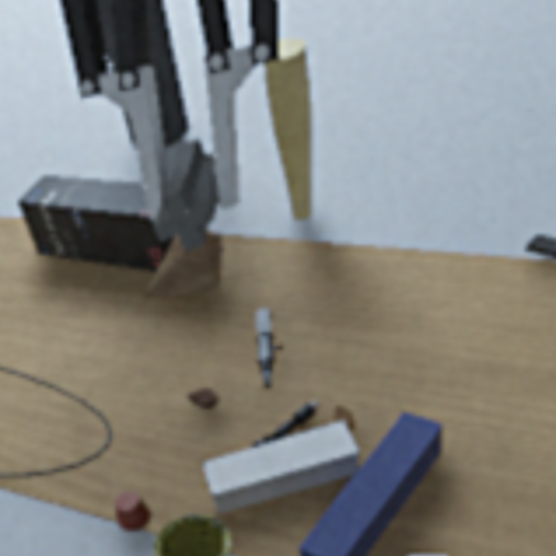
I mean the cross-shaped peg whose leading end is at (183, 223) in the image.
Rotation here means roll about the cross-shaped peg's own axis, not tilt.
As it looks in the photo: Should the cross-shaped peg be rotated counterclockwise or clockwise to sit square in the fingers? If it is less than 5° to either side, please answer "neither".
Clockwise

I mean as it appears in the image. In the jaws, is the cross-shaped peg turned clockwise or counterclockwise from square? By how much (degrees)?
Counterclockwise, 14°
